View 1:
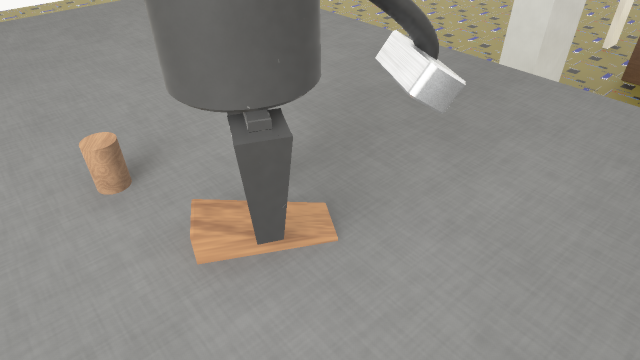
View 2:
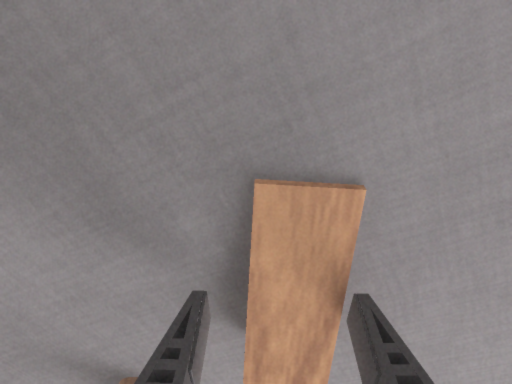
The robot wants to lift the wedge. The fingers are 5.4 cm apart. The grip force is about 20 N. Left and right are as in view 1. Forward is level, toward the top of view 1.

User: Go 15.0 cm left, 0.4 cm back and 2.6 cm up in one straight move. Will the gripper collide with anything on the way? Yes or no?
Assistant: Yes
